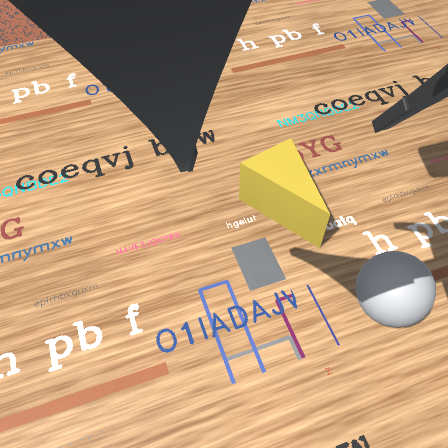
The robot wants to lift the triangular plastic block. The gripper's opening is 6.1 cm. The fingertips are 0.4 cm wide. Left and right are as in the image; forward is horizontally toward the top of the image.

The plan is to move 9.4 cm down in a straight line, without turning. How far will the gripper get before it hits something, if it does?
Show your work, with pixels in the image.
Path of the gripper's tip: [285, 145] to [264, 287]
Height above the table: 13.2 cm to 3.8 cm
Nothing is in the way.
Answer: All the way
